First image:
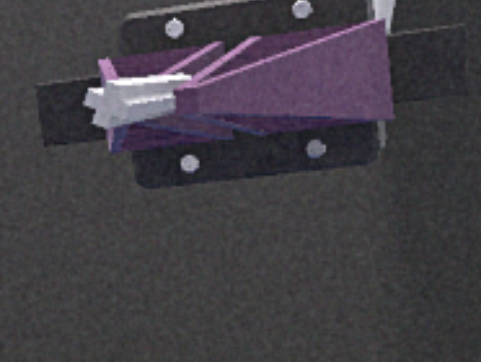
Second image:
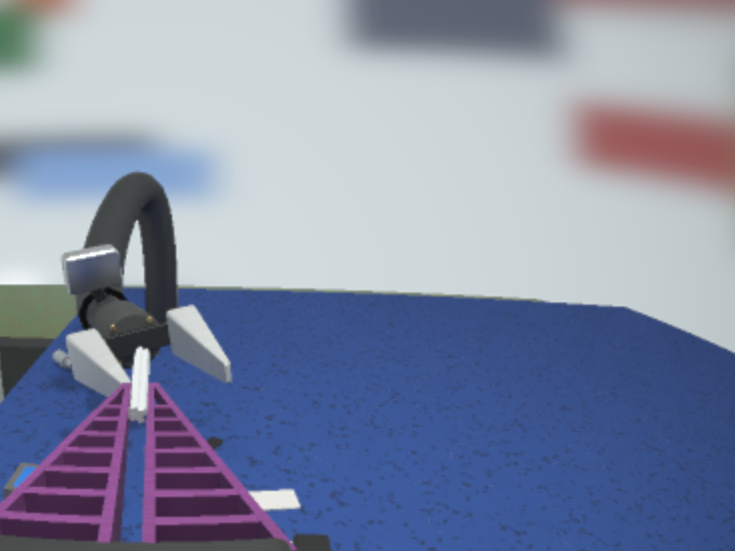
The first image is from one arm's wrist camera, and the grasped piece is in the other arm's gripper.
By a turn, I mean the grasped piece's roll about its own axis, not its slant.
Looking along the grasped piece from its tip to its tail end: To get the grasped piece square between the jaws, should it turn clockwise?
no
